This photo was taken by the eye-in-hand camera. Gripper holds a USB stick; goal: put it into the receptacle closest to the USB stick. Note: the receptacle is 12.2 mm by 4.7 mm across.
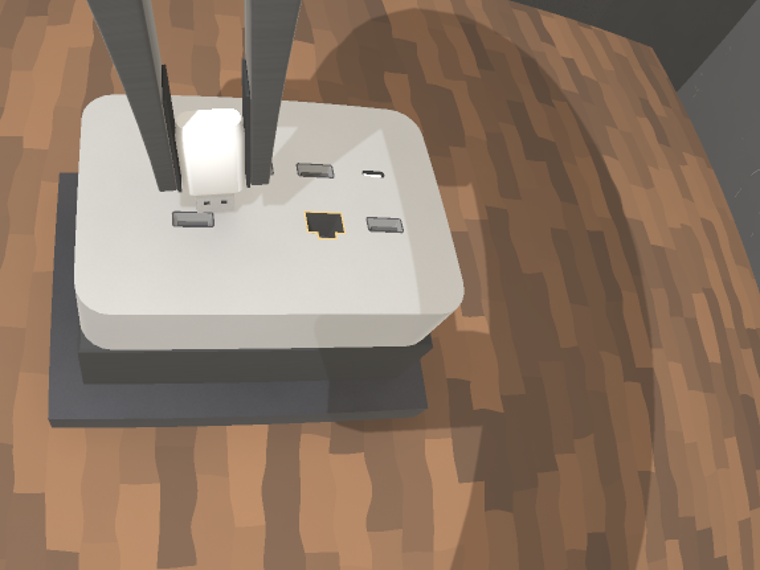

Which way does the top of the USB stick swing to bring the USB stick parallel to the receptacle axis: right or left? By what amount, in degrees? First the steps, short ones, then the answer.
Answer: Tip at [215, 206]
30 mm back along its center line: [211, 149]
If it were straight, that would be at [230, 147]
The difference has a component of 18.6 px left
At about 3.6 px/mm, that's 18.6 / 3.6 = 5.2 mm
Its top leans asin(5.2 / 30) = 10° that way, so its tip points right
Answer: Right, 10°
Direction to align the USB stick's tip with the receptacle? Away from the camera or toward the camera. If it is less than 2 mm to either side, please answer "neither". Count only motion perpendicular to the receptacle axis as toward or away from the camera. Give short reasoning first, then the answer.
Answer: Tip at [215, 206], receptacle at [193, 219]
Gap along the axis ≈ 1.2 mm
Pushed straight in, it lands at [215, 208]
Its miss has a component of 15.7 px away from the camera
Scale that way ≈ 2.61 px/mm
Offset = 15.7 / 2.61 = 6.0 mm
Answer: Toward
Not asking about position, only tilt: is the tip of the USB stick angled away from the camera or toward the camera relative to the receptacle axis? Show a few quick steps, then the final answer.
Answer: Tip at [215, 206]
30 mm back along its center line: [211, 149]
If it were straight, that would be at [230, 147]
The difference has a component of 4.6 px toward the camera
At about 2.73 px/mm, that's 4.6 / 2.73 = 1.7 mm
Its top leans asin(1.7 / 30) = 3° that way, so its tip points away from the camera
Answer: Away
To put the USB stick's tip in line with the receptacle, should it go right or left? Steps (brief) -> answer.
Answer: Tip at [215, 206], receptacle at [193, 219]
Gap along the axis ≈ 1.2 mm
Pushed straight in, it lands at [215, 208]
Its miss has a component of 19.2 px right
Scale that way ≈ 3.16 px/mm
Offset = 19.2 / 3.16 = 6.1 mm
Answer: Left
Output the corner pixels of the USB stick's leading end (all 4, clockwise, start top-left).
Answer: [196, 201], [234, 199], [235, 210], [197, 213]
